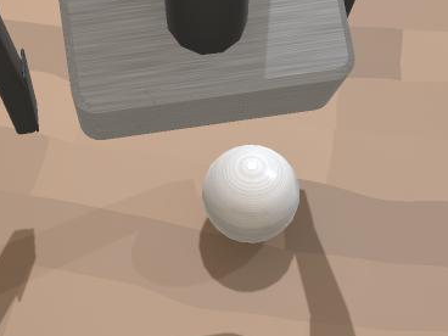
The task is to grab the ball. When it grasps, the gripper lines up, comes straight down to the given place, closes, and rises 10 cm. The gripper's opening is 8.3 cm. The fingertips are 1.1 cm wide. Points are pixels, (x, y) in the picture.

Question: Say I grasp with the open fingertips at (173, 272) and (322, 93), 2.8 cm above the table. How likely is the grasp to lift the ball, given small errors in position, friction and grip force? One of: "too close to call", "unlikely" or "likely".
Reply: unlikely
